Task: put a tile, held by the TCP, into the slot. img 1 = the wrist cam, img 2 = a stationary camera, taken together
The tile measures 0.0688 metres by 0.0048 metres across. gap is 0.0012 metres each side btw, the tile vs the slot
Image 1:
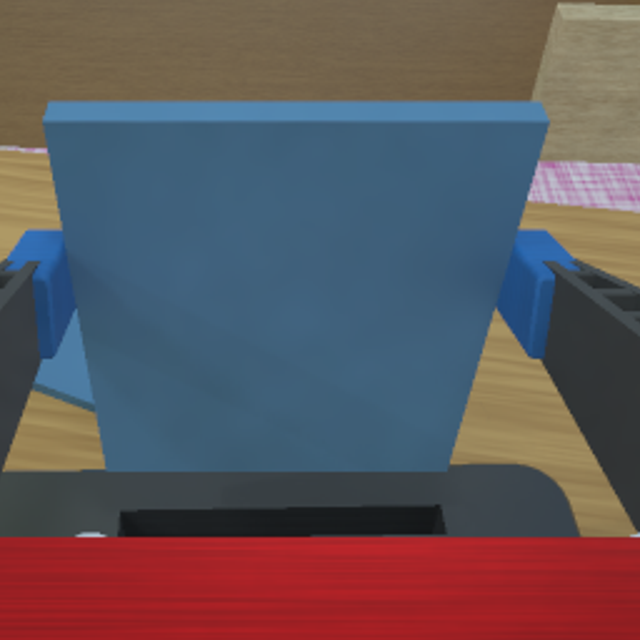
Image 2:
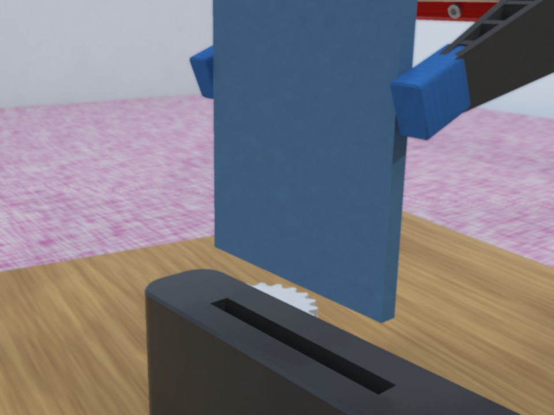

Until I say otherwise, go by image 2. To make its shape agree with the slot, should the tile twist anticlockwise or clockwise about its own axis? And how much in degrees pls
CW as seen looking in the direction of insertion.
1.1° anticlockwise
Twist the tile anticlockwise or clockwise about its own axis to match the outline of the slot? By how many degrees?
1.1° anticlockwise
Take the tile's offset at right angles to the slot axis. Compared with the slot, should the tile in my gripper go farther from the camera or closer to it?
It should go farther from the camera.
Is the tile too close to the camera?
Yes.
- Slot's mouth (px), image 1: (281, 522)
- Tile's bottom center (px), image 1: (276, 462)
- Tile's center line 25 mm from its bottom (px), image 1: (280, 384)
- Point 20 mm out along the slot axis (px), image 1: (285, 470)
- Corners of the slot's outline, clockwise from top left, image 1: (119, 510), (440, 505), (447, 534), (117, 539)
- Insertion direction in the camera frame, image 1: [0.00, 0.72, 0.70]
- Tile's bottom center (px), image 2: (293, 278)
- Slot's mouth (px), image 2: (292, 339)
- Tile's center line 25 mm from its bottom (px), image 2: (295, 192)
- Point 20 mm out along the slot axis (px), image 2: (294, 275)
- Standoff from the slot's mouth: 2.01 cm
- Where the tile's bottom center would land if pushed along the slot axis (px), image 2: (291, 343)
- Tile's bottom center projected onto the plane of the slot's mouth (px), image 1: (273, 514)
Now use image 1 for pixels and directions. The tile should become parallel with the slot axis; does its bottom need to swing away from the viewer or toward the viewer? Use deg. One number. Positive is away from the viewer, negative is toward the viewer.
0.0
